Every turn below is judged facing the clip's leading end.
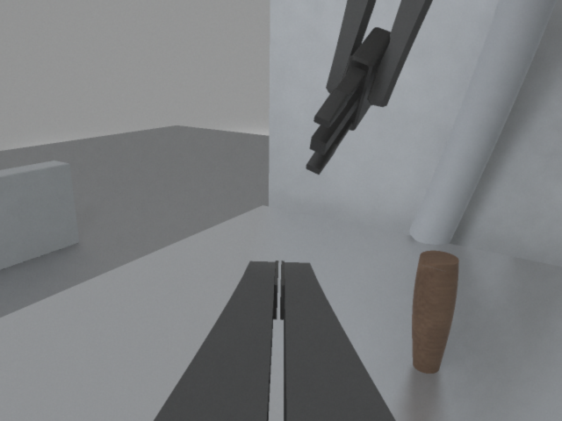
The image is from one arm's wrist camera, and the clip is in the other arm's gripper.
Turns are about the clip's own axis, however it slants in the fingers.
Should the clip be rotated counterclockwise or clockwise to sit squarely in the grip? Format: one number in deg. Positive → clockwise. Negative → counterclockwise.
-13
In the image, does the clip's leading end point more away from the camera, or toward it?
Toward
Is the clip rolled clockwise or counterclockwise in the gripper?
Clockwise
